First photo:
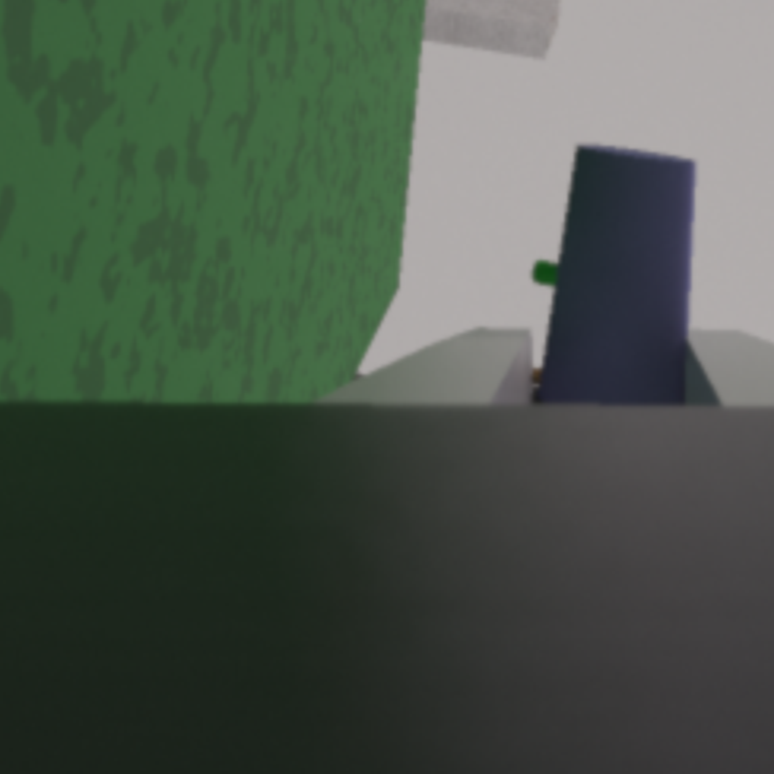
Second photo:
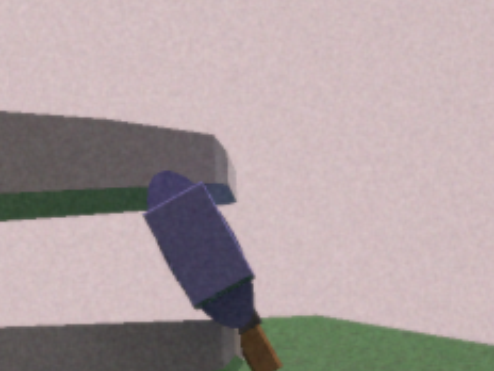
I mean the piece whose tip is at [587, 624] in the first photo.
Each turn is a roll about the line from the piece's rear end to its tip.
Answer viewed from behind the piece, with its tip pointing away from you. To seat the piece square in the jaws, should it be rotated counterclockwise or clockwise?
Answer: counterclockwise
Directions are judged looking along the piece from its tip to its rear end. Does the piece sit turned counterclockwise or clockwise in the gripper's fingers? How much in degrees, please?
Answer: counterclockwise, 26.5°
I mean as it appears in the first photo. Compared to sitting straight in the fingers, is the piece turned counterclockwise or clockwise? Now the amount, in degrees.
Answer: clockwise, 26.5°
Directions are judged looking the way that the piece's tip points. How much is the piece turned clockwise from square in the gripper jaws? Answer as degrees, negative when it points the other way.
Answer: 26.5
